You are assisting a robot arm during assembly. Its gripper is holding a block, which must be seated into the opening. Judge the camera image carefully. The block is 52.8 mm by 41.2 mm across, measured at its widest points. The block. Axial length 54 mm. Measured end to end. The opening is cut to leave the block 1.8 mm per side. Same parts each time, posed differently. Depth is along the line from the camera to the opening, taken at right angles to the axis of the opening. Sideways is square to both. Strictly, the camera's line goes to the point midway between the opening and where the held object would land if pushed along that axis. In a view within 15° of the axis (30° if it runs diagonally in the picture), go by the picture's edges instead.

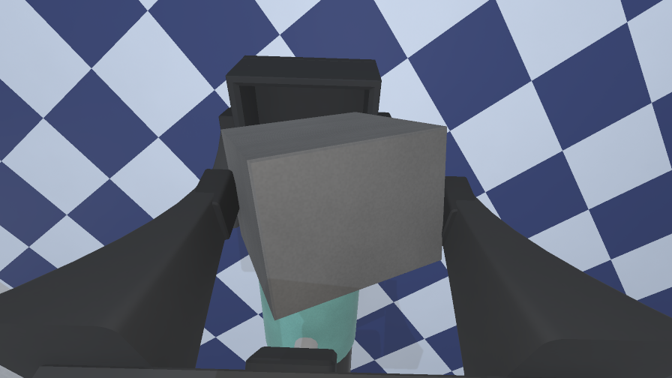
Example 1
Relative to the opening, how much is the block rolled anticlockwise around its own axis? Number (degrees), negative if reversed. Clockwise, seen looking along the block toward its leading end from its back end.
+2.3
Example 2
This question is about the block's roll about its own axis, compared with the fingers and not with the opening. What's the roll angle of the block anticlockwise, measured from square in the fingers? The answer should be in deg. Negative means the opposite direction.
+6.5
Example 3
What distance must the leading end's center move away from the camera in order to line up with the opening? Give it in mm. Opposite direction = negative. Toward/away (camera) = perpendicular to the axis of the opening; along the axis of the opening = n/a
-2
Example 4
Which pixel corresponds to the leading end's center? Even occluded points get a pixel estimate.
(299, 171)

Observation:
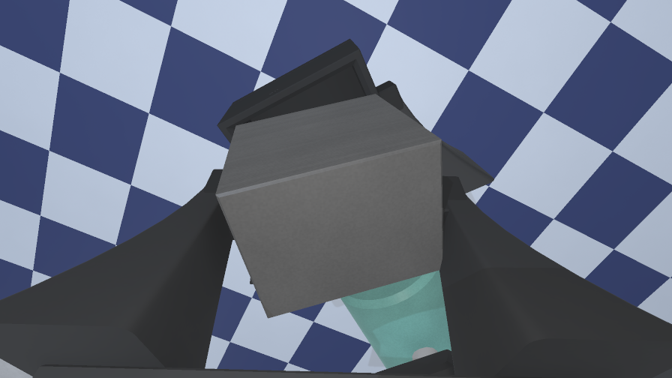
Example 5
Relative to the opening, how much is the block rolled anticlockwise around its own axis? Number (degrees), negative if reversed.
-16.5
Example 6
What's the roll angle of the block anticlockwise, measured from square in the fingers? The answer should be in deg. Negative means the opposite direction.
+11.8
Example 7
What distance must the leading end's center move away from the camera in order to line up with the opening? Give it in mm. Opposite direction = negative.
0
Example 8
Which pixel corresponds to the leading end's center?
(318, 159)

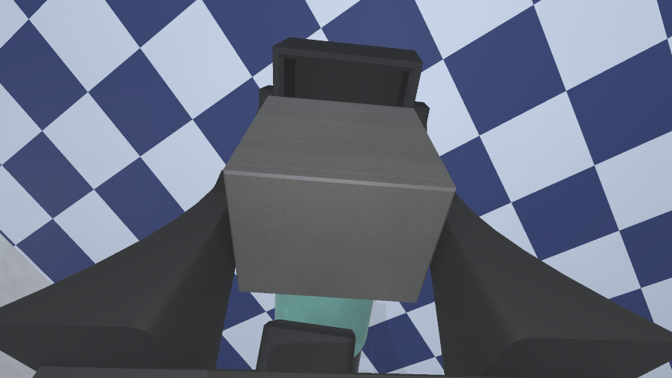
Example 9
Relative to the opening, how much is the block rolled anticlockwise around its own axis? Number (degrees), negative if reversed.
-0.1
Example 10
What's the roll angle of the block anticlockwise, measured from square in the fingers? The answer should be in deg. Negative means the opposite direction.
-3.2
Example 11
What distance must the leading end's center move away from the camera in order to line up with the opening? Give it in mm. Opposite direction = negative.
-4
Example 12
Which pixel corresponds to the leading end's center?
(336, 151)

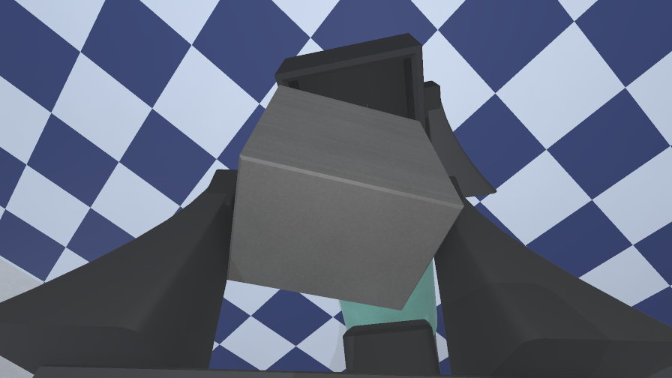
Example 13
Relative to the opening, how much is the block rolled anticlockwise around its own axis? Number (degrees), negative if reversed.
-25.7
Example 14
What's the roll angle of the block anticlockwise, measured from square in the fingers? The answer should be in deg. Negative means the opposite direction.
-13.0
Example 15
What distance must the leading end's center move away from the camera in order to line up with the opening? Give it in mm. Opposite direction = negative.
-1
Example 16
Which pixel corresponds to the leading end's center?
(337, 151)

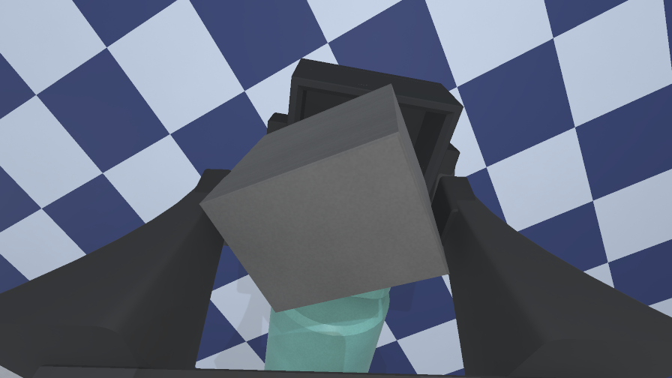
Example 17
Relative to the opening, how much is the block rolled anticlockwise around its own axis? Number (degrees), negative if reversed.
+33.5
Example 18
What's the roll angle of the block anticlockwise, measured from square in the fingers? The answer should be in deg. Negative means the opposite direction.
+25.2
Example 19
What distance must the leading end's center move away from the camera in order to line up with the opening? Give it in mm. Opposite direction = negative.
+2
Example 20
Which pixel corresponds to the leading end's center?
(345, 157)

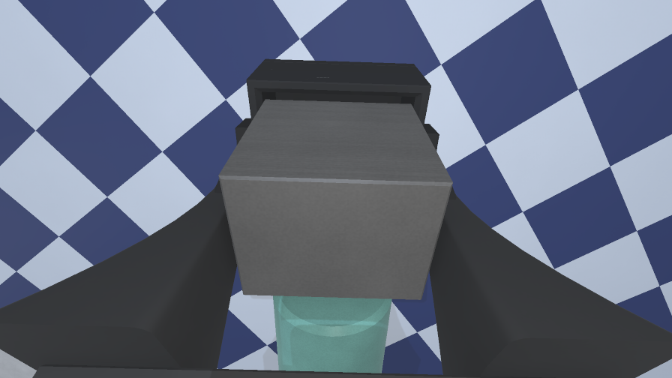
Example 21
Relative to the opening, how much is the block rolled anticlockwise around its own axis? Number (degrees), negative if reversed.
0.0
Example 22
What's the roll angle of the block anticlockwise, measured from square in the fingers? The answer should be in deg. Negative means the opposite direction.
0.0
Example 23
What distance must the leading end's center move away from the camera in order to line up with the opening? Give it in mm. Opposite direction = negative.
0
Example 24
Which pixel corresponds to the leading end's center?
(336, 151)

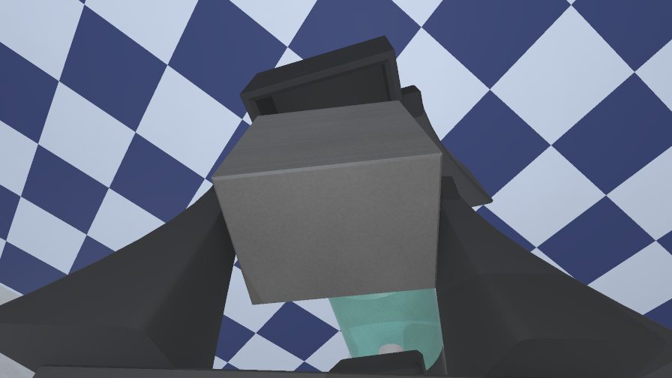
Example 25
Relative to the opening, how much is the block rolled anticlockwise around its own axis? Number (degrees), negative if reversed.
-9.6
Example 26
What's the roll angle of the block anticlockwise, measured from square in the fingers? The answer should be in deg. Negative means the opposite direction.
+7.8
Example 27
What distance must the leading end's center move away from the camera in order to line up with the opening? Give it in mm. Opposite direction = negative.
-3
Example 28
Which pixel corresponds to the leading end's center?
(333, 158)

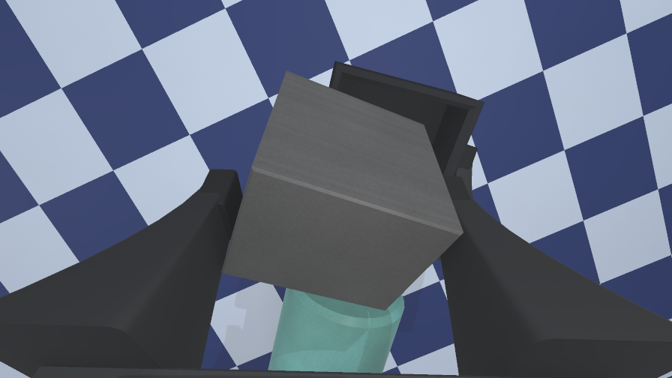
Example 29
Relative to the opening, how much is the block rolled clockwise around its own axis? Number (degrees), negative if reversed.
+8.1
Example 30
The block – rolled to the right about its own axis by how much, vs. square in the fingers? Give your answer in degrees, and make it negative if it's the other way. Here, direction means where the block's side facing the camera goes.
+20.5
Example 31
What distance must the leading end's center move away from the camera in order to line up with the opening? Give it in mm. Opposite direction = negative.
+15
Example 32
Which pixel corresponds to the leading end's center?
(337, 143)
